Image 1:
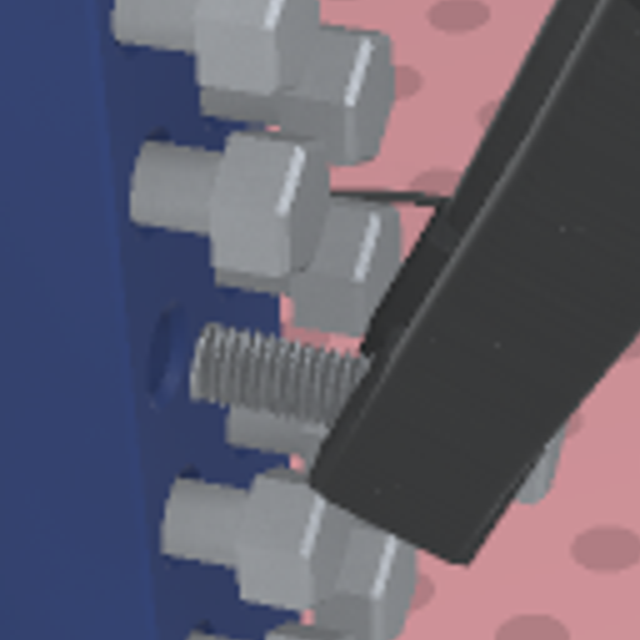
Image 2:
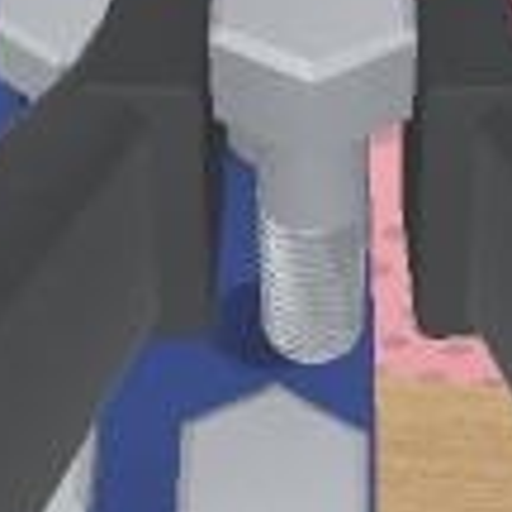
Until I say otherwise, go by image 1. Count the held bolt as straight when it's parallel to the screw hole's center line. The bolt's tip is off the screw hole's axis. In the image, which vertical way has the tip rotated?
Up

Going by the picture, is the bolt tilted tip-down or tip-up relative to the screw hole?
tip-up

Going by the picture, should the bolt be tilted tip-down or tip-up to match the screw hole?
tip-down

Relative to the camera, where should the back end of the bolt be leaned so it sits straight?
Toward the camera

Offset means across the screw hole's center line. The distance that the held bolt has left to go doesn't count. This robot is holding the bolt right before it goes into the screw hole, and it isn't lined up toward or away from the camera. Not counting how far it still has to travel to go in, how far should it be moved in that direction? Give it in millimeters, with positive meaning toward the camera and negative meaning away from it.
-7.0 mm

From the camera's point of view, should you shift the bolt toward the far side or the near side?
The far side
